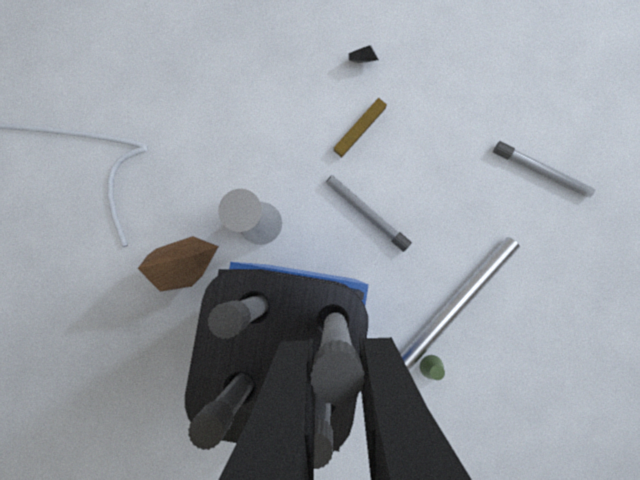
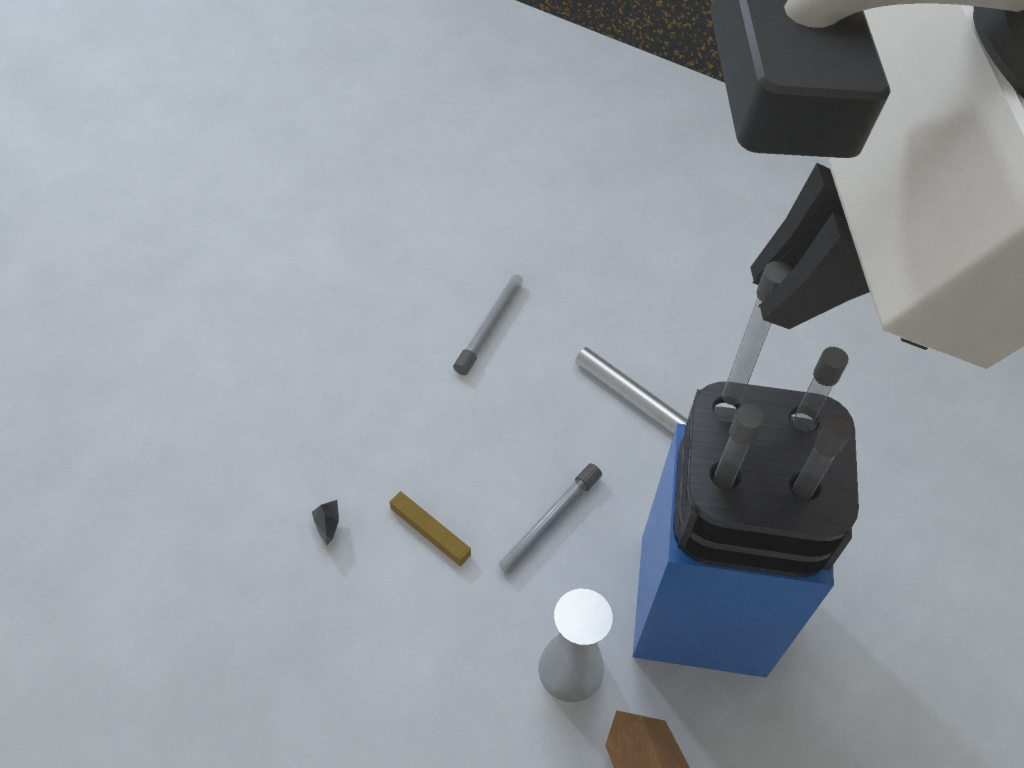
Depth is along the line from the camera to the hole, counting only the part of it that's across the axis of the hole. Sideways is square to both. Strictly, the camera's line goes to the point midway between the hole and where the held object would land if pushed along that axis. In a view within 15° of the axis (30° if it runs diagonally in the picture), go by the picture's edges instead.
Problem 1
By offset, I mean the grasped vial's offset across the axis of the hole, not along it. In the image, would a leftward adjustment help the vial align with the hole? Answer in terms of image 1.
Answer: Yes

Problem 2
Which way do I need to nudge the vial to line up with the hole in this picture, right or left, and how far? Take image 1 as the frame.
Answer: Left, 0.9 mm
